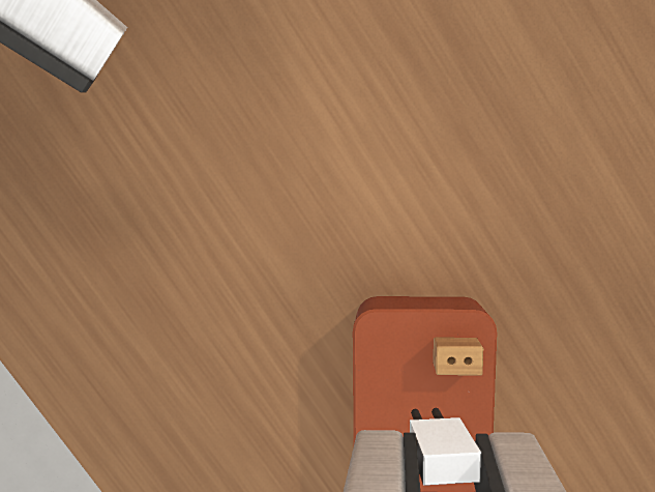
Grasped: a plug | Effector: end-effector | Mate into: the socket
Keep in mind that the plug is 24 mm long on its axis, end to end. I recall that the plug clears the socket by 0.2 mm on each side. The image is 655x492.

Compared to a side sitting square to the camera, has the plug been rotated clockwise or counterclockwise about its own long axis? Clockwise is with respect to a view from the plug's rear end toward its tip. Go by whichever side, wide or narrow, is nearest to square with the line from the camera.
Clockwise

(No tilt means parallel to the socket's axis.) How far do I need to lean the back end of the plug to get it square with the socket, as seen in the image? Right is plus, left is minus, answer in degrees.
-7.4°

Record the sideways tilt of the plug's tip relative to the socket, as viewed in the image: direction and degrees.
Left, 7.4°

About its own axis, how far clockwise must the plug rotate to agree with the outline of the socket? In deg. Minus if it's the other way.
0.0

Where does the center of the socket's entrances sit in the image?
[459, 361]

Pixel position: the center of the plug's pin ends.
[425, 412]

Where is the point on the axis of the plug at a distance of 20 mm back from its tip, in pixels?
[447, 457]

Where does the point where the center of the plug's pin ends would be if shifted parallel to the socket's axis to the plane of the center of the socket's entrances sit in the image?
[417, 366]

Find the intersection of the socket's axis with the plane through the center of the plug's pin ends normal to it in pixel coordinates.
[479, 405]
